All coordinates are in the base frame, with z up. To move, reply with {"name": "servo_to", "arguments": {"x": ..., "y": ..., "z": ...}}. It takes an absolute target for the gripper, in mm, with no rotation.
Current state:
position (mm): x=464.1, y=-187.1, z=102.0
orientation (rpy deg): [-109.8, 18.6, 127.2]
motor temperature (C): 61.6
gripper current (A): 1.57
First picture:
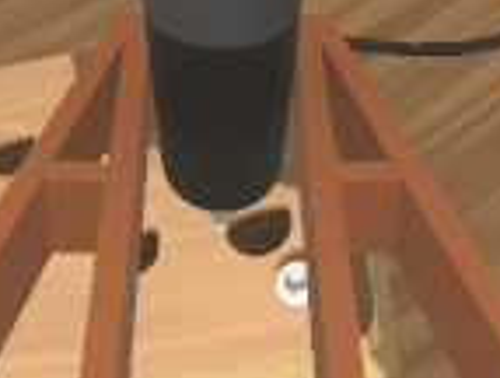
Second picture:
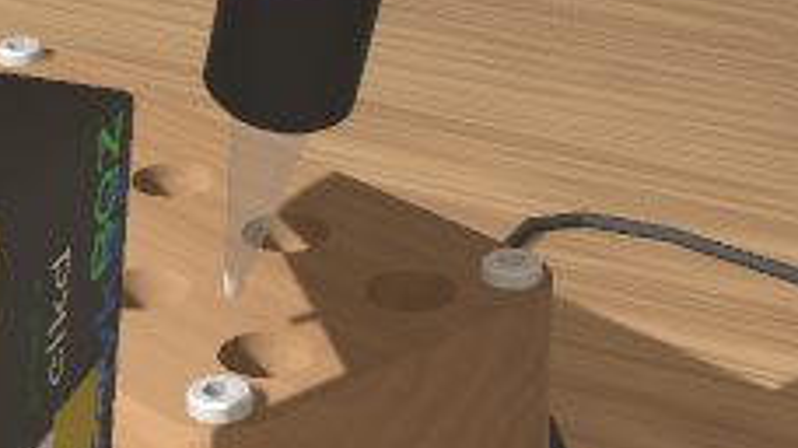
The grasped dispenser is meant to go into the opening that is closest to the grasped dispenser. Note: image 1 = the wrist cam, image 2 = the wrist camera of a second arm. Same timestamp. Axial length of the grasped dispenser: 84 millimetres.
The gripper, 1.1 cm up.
{"name": "servo_to", "arguments": {"x": 464.1, "y": -187.1, "z": 113.0}}
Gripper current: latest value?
1.57 A
